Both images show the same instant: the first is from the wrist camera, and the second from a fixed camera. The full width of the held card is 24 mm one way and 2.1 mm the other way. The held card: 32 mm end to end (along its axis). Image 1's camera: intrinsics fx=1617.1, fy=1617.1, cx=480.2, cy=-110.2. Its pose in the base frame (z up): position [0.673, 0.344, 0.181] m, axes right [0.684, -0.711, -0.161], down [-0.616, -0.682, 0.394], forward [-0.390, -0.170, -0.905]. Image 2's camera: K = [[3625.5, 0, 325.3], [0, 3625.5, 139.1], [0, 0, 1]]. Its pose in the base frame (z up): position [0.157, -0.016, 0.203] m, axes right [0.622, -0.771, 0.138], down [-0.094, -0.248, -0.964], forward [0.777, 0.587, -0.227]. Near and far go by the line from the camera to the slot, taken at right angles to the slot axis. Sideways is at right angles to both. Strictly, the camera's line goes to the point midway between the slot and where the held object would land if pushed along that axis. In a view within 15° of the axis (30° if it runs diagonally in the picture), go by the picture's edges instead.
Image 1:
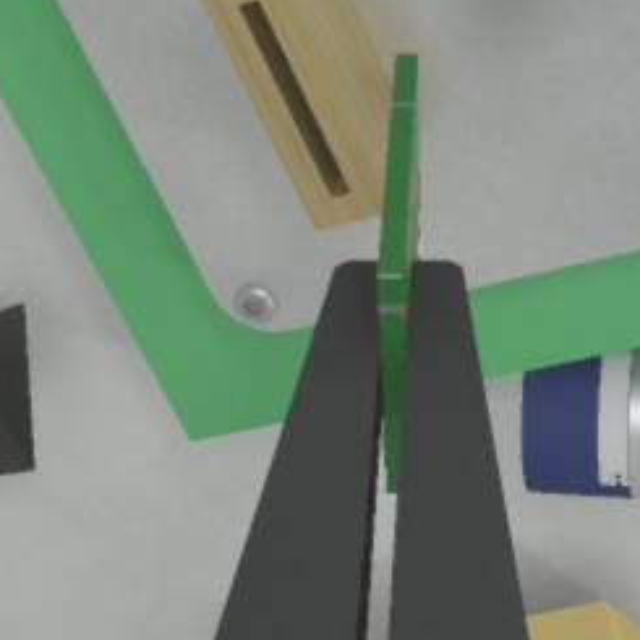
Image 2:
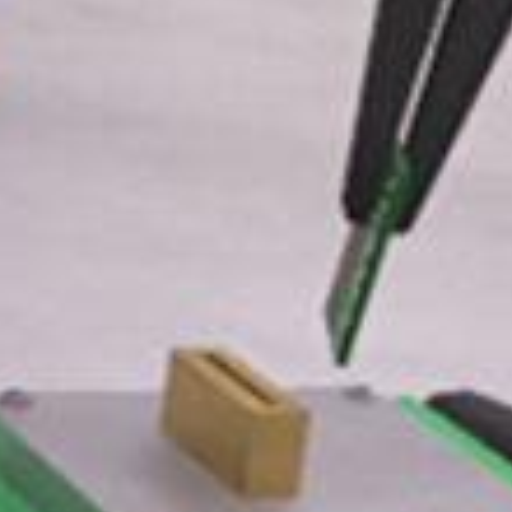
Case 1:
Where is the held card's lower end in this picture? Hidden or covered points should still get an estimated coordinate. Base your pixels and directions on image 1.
(409, 154)

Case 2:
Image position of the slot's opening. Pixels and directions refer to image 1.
(295, 101)

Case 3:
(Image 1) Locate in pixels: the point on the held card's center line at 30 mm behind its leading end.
(394, 372)

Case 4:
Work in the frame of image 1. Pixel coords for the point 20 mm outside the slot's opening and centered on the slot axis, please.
(239, 210)

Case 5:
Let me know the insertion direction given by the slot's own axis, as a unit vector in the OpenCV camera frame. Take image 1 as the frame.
[0.16, -0.39, 0.90]

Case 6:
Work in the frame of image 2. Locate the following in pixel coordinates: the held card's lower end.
(334, 339)

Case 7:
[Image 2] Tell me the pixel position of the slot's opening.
(239, 378)

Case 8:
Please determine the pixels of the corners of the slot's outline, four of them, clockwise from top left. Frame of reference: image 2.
(199, 354), (213, 354), (280, 404), (266, 404)

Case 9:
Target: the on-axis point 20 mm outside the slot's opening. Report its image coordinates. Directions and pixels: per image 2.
(256, 254)

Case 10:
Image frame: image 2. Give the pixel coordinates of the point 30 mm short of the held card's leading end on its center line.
(393, 161)

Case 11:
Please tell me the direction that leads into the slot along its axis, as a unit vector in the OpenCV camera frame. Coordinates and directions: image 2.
[-0.14, 0.96, 0.23]

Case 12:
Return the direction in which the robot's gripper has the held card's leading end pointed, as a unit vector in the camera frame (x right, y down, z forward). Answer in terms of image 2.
[-0.30, 0.92, 0.27]

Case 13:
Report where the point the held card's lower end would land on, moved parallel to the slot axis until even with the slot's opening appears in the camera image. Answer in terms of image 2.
(327, 388)

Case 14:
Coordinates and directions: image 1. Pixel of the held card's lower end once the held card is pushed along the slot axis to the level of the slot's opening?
(424, 113)

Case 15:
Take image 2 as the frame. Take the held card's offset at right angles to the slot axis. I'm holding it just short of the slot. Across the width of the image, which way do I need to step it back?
To the left.

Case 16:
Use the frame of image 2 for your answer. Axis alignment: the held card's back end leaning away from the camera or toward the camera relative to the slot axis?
toward

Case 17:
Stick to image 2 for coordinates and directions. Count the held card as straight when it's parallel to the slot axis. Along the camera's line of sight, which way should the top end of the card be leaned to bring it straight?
Away from the camera

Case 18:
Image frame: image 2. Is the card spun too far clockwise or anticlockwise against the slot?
clockwise

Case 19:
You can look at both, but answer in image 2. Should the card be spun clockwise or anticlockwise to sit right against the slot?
anticlockwise

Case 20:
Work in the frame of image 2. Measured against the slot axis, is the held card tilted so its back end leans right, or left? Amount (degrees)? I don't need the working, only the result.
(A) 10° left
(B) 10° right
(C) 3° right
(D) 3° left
B

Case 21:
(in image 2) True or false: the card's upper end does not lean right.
false

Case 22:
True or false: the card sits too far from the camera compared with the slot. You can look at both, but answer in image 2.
True

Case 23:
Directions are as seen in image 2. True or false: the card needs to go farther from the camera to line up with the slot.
False

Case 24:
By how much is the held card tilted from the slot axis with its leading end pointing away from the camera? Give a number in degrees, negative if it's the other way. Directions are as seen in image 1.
0
